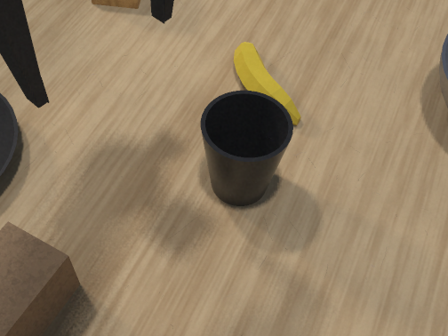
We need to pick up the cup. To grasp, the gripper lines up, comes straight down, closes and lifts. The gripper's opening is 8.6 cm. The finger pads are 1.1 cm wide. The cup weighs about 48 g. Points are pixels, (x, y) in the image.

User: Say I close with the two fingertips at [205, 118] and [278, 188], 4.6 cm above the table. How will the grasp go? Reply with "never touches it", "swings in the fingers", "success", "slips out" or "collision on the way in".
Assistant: success
